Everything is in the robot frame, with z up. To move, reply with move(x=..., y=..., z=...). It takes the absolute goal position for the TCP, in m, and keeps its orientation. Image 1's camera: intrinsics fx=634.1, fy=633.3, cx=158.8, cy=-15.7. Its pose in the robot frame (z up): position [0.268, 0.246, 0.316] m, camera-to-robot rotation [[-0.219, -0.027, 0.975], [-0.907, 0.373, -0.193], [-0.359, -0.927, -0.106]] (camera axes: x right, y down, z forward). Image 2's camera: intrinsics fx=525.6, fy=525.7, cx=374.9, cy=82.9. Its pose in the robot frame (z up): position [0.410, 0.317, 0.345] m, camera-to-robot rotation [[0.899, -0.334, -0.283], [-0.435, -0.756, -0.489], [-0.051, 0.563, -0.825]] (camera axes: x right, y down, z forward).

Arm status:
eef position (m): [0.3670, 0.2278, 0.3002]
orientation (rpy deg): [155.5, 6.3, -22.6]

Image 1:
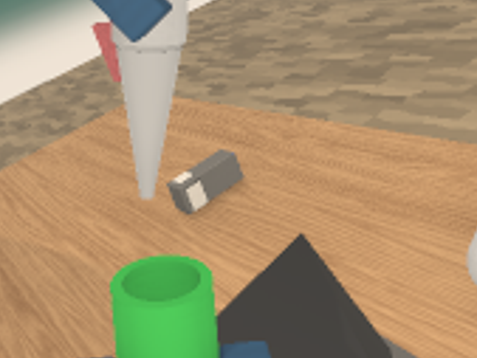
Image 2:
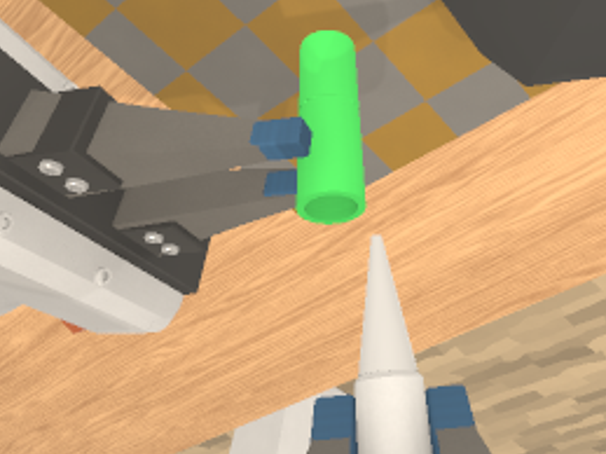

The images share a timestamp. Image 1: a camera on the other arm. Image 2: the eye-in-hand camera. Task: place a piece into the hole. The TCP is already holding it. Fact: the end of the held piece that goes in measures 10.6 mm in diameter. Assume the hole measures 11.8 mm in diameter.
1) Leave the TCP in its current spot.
move(x=0.3670, y=0.2278, z=0.3002)
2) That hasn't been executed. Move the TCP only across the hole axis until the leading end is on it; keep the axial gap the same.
move(x=0.3571, y=0.2284, z=0.3004)
